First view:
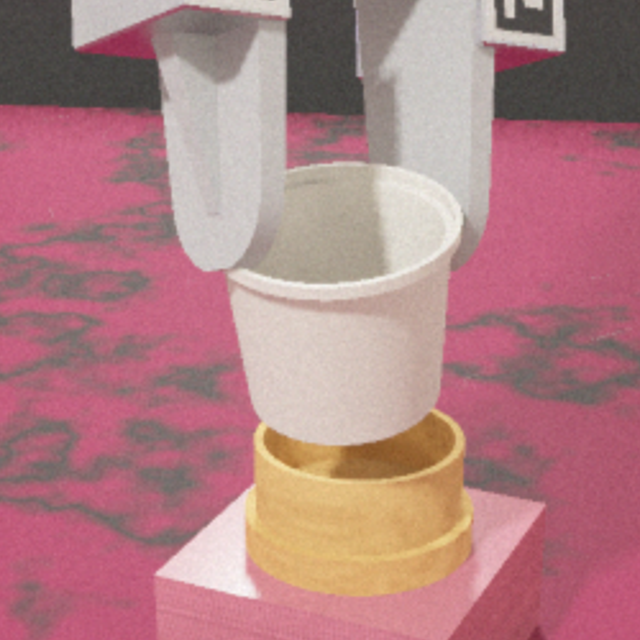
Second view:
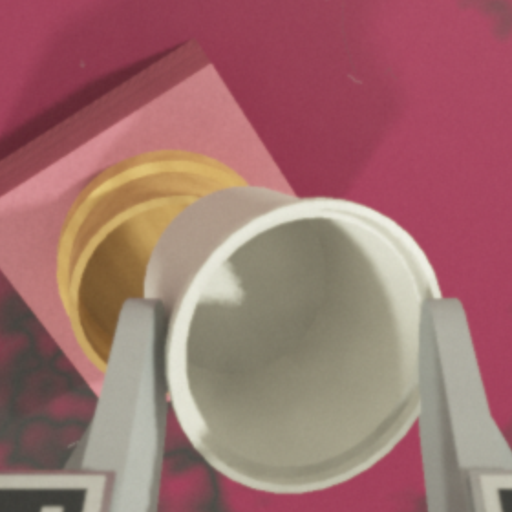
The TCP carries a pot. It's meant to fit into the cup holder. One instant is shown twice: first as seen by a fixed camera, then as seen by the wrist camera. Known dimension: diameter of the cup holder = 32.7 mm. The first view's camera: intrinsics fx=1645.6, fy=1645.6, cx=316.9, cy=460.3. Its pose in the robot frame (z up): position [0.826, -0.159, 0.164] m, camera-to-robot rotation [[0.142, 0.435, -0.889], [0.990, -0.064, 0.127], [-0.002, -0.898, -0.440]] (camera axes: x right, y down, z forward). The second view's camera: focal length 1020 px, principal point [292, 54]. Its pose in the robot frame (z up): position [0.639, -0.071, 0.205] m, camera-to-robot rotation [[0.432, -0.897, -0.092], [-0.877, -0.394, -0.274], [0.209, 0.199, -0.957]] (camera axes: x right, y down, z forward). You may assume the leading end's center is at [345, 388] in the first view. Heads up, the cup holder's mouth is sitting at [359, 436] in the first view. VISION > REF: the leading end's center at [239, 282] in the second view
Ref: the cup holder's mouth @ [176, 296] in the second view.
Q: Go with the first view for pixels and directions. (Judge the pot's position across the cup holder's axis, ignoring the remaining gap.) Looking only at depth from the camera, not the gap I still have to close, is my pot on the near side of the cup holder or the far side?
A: It's on the near side.

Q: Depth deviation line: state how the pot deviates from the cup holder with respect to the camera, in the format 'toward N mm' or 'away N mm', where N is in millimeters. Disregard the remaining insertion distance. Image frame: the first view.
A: toward 11.4 mm

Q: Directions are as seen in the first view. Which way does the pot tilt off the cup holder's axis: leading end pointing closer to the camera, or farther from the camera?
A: farther

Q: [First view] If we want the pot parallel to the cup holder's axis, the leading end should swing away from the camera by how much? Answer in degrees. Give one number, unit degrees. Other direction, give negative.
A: -11

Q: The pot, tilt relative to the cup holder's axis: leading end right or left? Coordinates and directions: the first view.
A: right

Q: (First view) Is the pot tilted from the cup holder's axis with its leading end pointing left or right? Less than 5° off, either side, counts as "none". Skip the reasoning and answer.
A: none

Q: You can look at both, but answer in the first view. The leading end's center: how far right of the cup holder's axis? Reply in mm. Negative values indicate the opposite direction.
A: -2.3
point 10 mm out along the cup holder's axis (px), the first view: [359, 382]
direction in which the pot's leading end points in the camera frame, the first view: [0.06, 0.80, 0.60]
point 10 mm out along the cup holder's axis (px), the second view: [183, 323]
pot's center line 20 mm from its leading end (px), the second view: [285, 322]
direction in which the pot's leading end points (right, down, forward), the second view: [-0.36, -0.07, 0.93]
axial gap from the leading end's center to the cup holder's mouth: 13.8 mm
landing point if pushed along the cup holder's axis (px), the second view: [226, 248]
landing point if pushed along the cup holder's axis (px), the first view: [344, 466]

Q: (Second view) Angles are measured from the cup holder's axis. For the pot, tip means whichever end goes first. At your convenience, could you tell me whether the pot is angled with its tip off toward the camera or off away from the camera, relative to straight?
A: Away
